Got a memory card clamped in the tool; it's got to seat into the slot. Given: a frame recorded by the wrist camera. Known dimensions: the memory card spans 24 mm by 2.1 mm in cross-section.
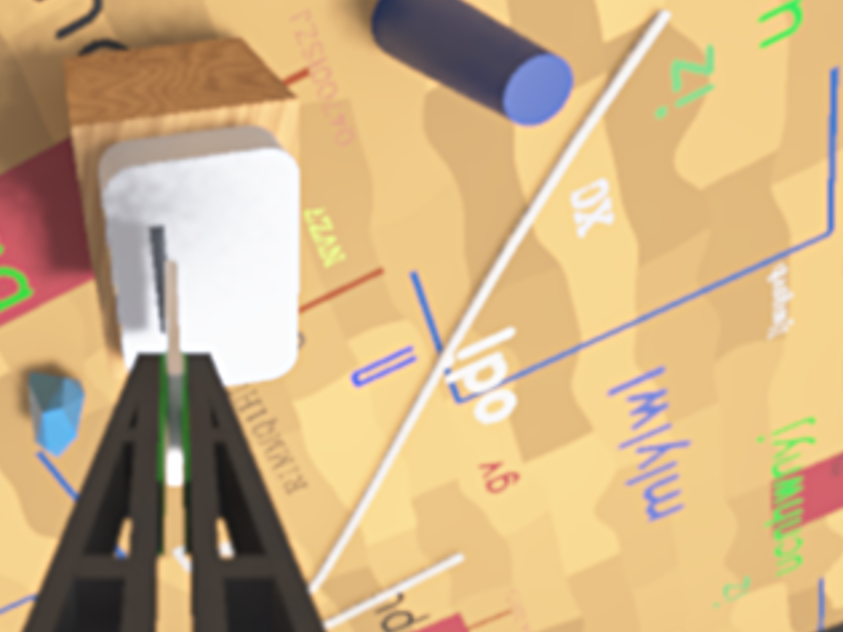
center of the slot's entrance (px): (162, 282)
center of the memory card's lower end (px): (171, 314)
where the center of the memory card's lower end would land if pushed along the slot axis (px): (162, 282)

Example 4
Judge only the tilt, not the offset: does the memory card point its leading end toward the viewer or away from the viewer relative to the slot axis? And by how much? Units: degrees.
2° toward

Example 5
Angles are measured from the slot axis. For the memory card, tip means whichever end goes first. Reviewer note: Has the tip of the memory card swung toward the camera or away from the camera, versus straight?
The tip has swung 2° toward the camera.

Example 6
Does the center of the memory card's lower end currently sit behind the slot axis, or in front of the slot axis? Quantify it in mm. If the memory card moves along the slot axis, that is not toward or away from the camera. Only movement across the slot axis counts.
0 mm

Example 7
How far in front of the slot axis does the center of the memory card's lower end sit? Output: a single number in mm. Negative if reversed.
0
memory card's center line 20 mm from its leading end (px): (173, 382)
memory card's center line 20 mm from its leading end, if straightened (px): (188, 375)

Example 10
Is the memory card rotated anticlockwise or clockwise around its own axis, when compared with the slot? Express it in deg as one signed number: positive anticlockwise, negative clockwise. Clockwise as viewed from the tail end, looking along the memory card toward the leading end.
-5

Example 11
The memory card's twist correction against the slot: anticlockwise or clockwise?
The twist correction is anticlockwise.
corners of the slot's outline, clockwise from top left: (148, 226), (164, 224), (174, 333), (159, 335)
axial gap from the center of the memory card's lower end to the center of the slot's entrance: 12 mm

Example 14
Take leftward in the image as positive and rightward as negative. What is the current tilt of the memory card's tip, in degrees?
-8°
